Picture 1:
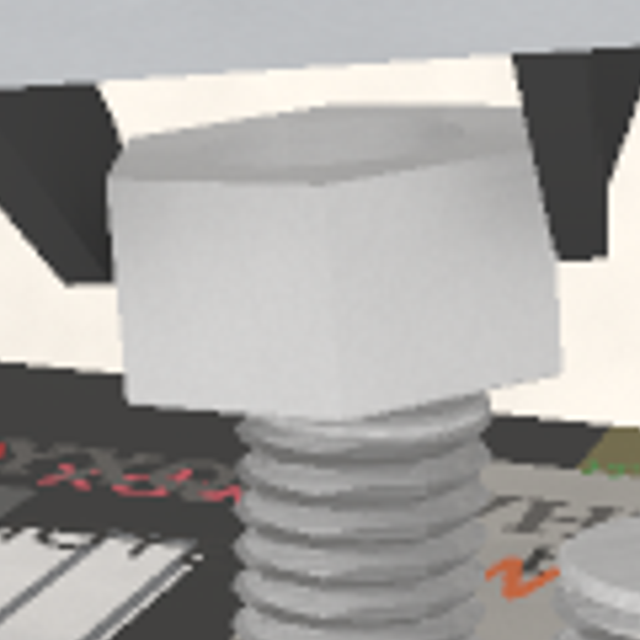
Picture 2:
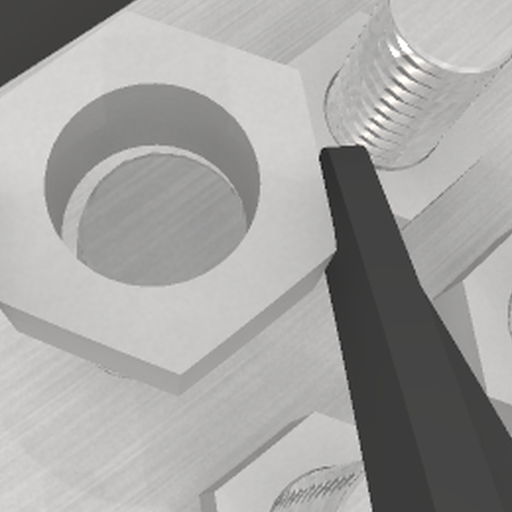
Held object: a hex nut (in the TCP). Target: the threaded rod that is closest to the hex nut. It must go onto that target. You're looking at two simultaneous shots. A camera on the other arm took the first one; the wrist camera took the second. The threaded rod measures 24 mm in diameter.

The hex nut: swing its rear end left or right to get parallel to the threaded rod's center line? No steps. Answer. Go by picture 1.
Right

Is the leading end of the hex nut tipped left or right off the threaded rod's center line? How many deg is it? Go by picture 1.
6° right

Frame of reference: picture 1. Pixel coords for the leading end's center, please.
(345, 360)

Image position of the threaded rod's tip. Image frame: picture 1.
(364, 388)

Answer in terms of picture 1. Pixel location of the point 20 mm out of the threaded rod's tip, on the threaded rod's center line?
(370, 174)

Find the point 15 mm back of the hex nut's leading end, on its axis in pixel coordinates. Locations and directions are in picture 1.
(333, 200)

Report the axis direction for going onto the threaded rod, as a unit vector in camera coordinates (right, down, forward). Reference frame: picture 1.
[-0.01, 0.96, 0.28]

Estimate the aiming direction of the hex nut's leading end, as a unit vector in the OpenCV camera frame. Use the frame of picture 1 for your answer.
[0.09, 0.96, 0.26]

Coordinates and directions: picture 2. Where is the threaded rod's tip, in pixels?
(165, 231)

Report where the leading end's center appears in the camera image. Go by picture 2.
(154, 231)

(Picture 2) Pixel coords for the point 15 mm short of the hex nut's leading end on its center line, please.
(152, 196)

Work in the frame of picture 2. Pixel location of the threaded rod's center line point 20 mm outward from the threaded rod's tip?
(182, 183)

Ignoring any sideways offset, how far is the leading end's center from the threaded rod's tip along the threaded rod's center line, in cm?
0.27 cm

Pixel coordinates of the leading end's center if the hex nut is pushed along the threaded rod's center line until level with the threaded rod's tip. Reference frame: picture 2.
(152, 237)

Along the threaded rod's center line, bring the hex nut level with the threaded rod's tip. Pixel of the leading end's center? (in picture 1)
(345, 389)

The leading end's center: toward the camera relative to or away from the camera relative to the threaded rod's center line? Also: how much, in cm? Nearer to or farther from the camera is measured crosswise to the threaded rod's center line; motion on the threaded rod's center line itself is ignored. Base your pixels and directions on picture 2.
0.13 cm toward

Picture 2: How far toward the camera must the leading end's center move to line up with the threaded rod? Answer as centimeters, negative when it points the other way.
-0.13

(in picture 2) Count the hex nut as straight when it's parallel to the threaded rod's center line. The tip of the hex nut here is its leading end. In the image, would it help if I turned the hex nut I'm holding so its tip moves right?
No

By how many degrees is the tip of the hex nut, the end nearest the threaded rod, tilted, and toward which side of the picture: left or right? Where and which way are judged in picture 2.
5° to the right
